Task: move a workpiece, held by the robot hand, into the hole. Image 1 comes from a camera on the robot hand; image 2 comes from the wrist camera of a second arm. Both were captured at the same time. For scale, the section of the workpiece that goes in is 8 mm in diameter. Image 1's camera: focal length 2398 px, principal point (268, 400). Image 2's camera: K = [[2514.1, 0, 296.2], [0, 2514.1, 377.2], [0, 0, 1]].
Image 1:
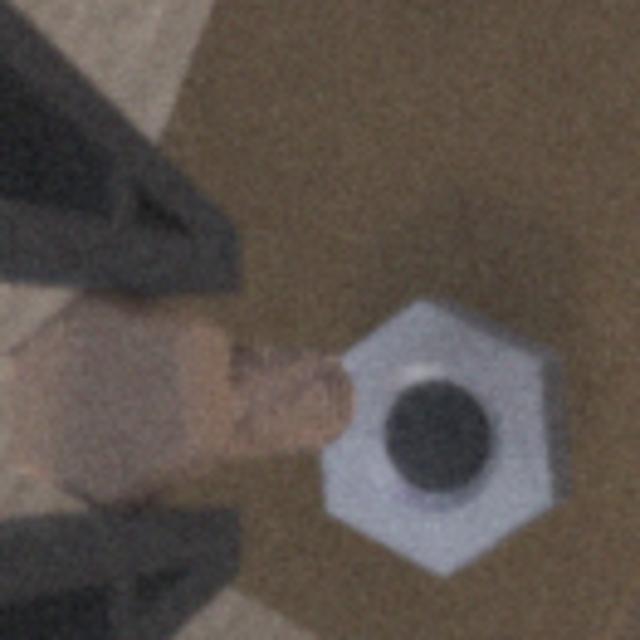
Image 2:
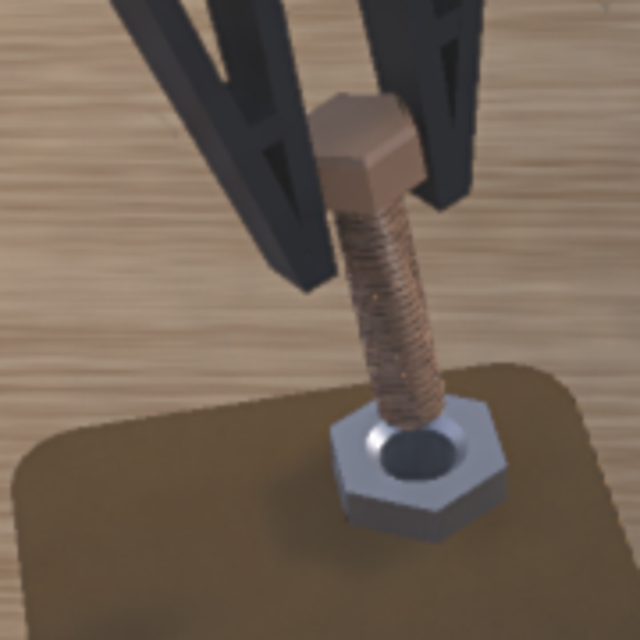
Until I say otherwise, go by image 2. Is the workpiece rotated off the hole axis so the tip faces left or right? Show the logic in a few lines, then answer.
Tip at (412, 408)
30 mm back along its center line: (366, 198)
If it were straight, that would be at (404, 199)
The difference has a component of 37.6 px left
At about 9.49 px/mm, that's 37.6 / 9.49 = 4.0 mm
Its rear end leans asin(4.0 / 30) = 8° that way, so its tip points right
So: Right

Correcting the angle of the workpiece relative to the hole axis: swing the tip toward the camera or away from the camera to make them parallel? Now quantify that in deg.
1° away

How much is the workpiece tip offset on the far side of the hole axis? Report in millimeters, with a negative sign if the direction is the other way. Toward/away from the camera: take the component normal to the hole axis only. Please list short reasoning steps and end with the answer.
Image 2: tip at (412, 408), hole at (417, 446)
Image 1: tip at (309, 400), hole at (431, 438)
Let g be the gap along the axis, d the offset away from image 2's camera, and s the offset to the right in image 2
s ≈ -0.4 mm
In image 2 it looks 4.3 mm out along the axis: 0.72 g + 0.69 d = 4.3
In image 1 it looks 8.0 mm out along the axis: 0.38 g - 0.57 d + 0.73 s = 8.0
Solving: g = 12.2 mm, d = -6.4 mm
So: -6.4

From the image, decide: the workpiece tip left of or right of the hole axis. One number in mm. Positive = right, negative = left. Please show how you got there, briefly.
Tip at (412, 408), hole at (417, 446)
Gap along the axis ≈ 12.2 mm
Pushed straight in, it lands at (415, 484)
Its miss has a component of 3.4 px left
Scale that way ≈ 8.52 px/mm
Offset = 3.4 / 8.52 = 0.4 mm
So: -0.4
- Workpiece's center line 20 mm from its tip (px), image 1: (215, 400)
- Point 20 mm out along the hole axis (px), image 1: (329, 467)
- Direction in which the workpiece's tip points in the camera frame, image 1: [0.34, 0.00, 0.94]
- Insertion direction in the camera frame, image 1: [0.43, -0.09, 0.90]
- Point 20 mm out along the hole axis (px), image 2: (412, 318)
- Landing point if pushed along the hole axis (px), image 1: (372, 386)
